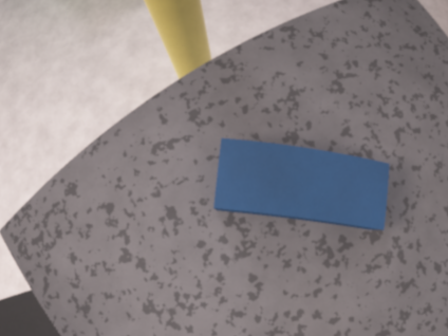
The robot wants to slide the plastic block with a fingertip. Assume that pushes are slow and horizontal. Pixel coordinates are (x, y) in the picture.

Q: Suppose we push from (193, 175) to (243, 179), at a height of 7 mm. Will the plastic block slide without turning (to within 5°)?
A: Yes.

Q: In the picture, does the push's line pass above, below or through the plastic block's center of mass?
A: Through it

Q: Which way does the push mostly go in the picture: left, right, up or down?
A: right
